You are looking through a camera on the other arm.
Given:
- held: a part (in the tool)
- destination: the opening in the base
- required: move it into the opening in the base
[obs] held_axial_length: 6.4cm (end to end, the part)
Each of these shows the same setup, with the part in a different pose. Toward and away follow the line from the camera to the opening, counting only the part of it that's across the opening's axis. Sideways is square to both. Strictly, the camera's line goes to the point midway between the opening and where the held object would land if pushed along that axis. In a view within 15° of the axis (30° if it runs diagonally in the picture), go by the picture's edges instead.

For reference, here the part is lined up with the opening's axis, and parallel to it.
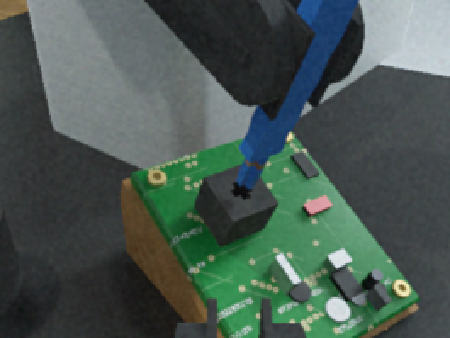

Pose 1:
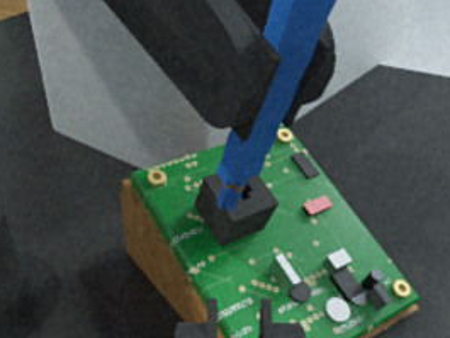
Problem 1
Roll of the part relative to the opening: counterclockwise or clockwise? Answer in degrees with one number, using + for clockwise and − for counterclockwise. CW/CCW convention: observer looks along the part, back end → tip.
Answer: 0

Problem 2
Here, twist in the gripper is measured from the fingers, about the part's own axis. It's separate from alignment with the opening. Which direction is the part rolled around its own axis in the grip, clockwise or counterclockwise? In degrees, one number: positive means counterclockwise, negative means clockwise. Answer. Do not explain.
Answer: 0

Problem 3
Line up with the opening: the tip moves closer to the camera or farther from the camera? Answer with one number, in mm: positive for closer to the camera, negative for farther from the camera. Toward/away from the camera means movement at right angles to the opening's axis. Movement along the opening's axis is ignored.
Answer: -7.2

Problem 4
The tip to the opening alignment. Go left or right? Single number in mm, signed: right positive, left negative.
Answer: 2.2

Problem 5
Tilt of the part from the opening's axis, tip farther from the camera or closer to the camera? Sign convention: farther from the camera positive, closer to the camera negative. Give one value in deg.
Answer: -1

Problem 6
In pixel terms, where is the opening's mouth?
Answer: x=241, y=190

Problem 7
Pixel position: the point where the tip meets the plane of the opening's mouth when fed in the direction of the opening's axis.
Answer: x=225, y=205

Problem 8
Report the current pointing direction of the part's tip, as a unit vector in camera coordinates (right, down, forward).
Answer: [-0.22, 0.53, 0.82]

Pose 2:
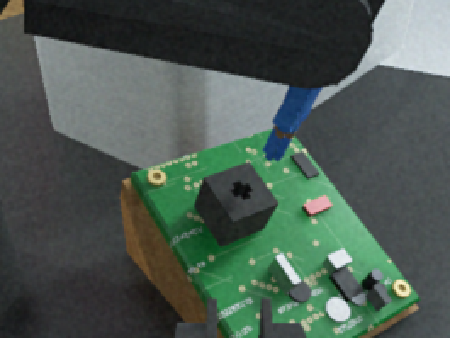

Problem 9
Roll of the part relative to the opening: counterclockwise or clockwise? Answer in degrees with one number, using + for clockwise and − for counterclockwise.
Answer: -21

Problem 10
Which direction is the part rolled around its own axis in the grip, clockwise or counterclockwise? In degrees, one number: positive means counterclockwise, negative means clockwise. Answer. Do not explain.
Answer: -30

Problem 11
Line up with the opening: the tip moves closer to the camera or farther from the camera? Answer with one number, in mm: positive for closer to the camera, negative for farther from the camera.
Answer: 7.9

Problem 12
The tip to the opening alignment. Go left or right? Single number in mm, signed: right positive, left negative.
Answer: -3.2

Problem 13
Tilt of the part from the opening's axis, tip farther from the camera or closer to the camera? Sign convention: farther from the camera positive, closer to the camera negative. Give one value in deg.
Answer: -5

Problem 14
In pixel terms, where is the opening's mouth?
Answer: x=241, y=190

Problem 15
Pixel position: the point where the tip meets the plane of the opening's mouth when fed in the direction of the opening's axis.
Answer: x=261, y=175

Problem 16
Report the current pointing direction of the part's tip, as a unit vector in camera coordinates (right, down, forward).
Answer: [-0.27, 0.56, 0.79]

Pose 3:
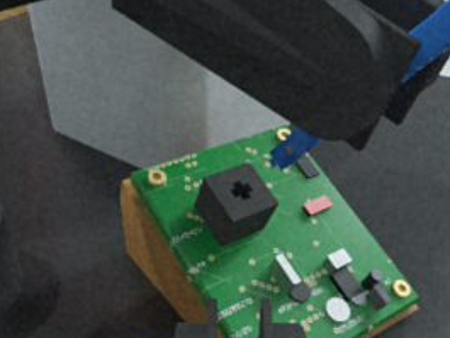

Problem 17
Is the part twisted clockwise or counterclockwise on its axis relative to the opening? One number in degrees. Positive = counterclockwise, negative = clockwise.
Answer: 11

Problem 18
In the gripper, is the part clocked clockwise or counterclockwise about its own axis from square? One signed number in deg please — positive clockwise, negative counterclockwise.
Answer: -1

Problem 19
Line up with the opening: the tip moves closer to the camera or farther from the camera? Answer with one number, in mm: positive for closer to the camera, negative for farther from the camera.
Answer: -3.0

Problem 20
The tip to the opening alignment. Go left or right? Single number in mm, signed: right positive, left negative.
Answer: -4.9

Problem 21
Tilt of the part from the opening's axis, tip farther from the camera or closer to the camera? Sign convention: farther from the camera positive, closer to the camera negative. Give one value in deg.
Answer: 10

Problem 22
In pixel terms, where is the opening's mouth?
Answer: x=241, y=190

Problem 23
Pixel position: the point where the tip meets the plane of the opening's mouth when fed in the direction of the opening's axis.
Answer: x=254, y=205

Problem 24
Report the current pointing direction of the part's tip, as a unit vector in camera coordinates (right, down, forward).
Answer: [-0.39, 0.24, 0.89]

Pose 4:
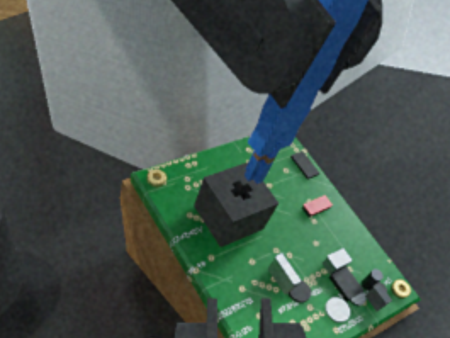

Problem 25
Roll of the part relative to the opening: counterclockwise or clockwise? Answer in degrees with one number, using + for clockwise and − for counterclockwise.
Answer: -2

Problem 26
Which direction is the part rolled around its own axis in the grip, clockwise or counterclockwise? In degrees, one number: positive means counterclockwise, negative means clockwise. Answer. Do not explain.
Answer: 0

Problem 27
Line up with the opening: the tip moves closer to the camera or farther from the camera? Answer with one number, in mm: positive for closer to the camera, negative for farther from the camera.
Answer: -1.1

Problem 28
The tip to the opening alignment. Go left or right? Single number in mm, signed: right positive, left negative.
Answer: -1.3

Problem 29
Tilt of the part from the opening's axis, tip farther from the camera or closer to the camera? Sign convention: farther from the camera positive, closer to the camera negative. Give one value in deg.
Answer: 0

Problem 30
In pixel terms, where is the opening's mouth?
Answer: x=241, y=190

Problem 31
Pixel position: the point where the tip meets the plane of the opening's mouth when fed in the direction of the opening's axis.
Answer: x=244, y=195

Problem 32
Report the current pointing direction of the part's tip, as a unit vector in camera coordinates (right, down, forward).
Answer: [-0.24, 0.50, 0.83]

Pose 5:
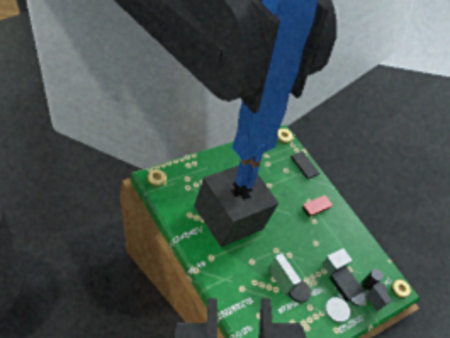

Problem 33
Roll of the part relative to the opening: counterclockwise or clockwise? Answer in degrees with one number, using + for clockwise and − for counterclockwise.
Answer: 0

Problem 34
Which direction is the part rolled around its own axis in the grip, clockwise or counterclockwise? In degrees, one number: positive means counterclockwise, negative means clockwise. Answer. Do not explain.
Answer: 0

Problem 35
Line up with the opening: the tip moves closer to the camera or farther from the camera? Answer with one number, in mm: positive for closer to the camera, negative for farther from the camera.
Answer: 1.2

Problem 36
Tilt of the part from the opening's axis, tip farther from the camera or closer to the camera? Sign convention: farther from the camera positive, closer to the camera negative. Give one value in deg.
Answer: -1

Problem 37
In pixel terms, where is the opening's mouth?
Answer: x=241, y=190

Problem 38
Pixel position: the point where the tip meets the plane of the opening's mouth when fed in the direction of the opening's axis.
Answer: x=242, y=186

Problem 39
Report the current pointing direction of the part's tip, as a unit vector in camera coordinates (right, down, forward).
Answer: [-0.12, 0.56, 0.82]
